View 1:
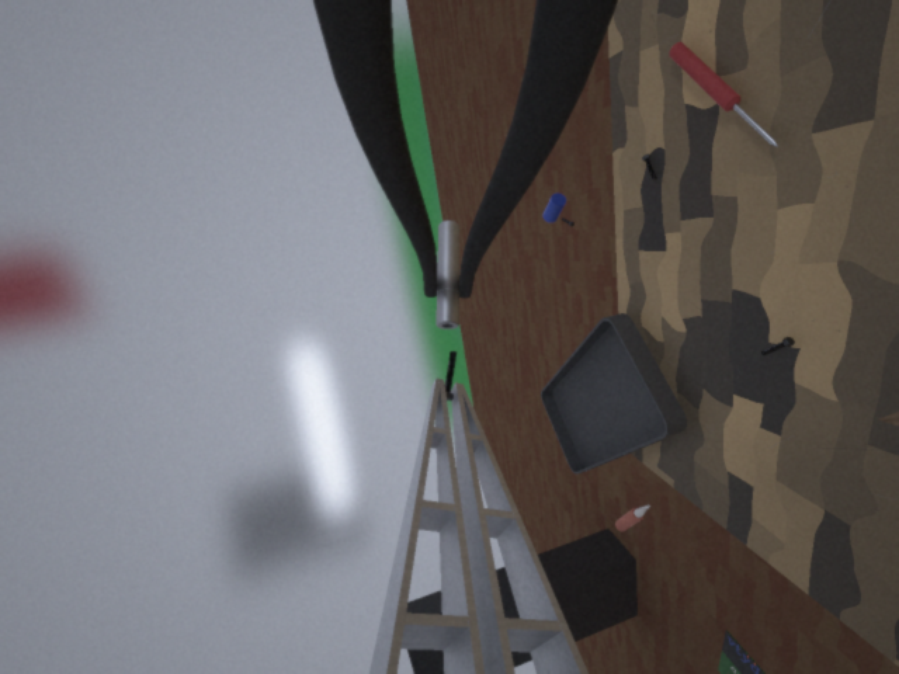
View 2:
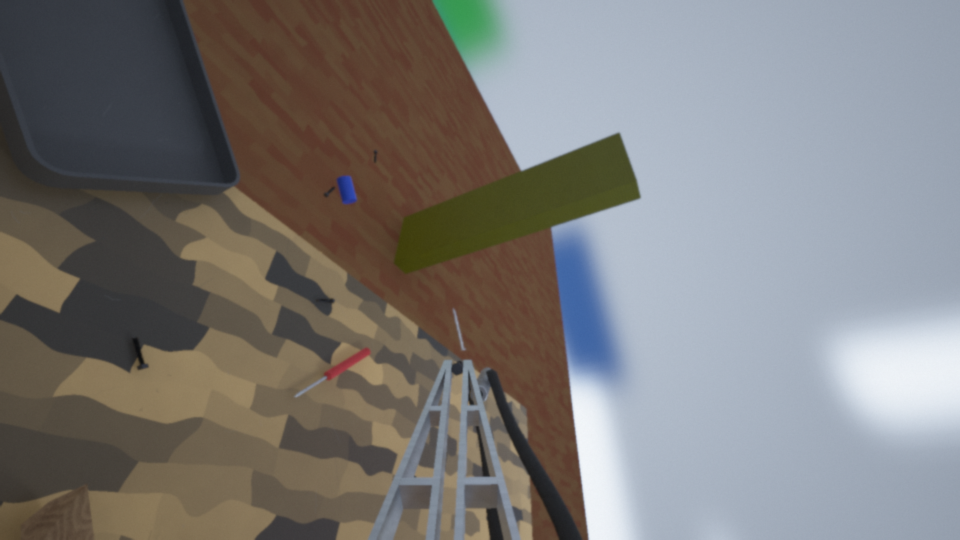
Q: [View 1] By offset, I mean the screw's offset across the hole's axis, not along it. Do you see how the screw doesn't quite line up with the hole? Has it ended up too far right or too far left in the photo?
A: It's ended up too far right.

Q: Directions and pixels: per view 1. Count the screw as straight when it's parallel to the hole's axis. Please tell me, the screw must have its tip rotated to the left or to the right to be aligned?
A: To the left.

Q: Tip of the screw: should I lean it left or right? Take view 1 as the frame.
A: Left.

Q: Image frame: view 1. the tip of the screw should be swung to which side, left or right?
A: left

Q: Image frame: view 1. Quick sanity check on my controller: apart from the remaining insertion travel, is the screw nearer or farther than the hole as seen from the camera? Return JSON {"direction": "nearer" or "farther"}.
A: {"direction": "farther"}

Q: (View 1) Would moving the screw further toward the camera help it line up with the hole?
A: Yes

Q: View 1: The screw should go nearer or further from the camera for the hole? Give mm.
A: Nearer, 16.3 mm.
